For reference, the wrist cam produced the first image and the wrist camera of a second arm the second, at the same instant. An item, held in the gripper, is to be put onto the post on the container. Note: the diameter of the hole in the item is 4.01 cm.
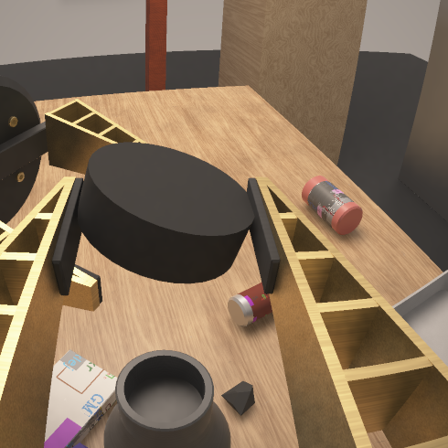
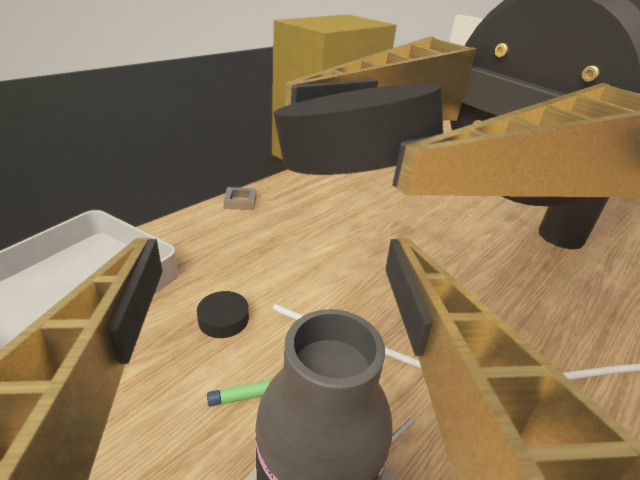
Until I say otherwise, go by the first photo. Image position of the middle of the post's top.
[164, 387]

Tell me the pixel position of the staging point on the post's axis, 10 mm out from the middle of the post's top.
[163, 373]

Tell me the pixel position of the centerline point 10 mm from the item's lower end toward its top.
[169, 196]

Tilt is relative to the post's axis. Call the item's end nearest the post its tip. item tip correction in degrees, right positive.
17

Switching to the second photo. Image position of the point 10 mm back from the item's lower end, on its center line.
[357, 114]

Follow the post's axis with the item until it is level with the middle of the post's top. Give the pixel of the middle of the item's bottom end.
[334, 344]

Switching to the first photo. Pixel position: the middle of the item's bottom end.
[158, 228]

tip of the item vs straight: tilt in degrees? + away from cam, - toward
-4°

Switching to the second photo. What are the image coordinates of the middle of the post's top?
[335, 343]

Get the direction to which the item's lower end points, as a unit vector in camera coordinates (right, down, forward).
[0.16, 0.91, 0.39]

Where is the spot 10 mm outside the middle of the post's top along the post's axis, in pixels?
[337, 324]

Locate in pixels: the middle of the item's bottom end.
[361, 151]

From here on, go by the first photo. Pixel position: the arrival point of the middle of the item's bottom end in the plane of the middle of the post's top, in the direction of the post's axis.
[163, 386]

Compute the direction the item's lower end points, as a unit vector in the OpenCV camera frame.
[-0.34, 0.86, 0.39]

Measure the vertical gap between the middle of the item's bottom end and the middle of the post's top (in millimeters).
78.2 mm
